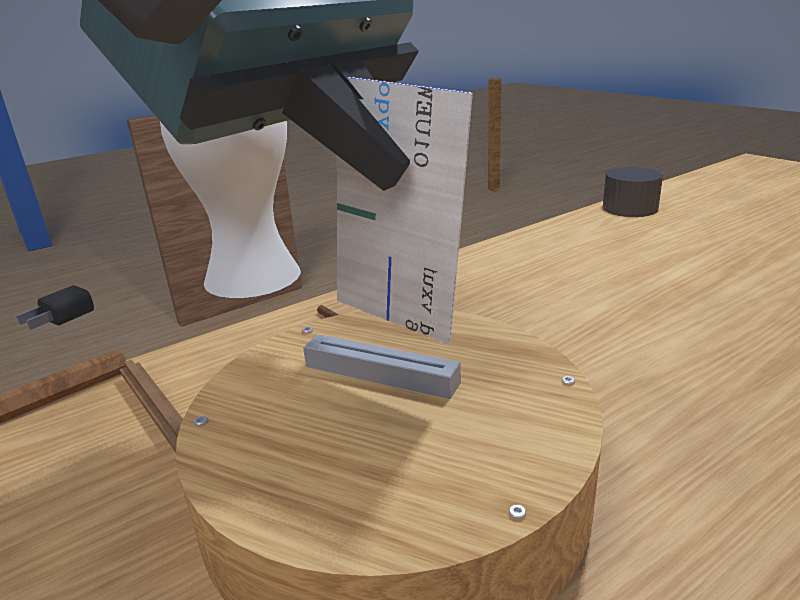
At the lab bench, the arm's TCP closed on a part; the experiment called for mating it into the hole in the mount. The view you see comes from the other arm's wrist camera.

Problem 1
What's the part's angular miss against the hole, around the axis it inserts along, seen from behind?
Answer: 12.0 degrees clockwise

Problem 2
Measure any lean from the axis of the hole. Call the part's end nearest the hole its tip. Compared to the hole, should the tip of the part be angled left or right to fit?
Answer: Right.

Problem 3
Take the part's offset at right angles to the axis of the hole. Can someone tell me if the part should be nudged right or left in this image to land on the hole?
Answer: It should be nudged left.

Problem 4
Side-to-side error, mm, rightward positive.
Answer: 5.4 mm

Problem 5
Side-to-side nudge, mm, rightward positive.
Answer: -5.4 mm

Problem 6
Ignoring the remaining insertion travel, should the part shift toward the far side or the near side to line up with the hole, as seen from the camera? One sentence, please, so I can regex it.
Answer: It should shift toward the far side.

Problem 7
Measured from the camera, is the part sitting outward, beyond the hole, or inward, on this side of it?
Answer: Inward

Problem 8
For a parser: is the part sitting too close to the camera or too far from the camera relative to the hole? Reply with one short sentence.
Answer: It is too close to the camera.
